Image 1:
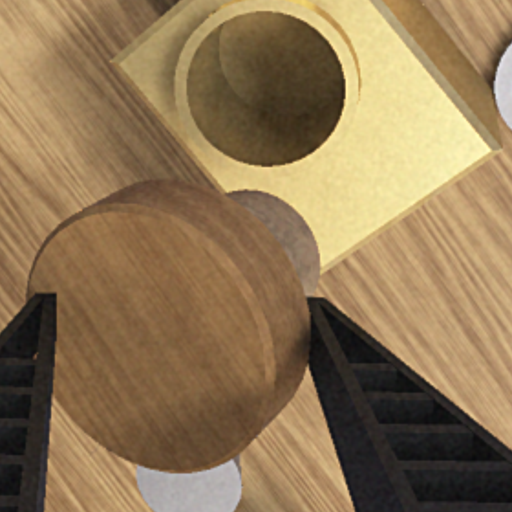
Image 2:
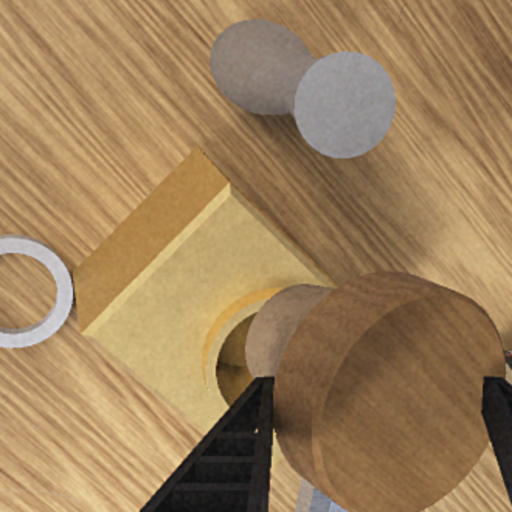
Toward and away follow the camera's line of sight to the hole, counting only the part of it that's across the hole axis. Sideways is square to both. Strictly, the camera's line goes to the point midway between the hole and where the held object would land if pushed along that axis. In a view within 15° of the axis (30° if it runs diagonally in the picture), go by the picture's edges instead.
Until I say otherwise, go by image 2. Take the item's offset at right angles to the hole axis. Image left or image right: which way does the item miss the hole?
Image left
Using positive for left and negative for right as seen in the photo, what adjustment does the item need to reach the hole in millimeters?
-4.3 mm
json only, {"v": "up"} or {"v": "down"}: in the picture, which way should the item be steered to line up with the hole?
{"v": "down"}
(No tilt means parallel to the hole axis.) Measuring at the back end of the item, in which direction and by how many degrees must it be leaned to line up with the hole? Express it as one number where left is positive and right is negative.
+17°
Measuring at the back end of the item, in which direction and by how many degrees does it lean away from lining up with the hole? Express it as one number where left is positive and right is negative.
-17°
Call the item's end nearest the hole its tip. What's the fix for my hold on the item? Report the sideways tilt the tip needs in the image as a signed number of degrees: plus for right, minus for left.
17°
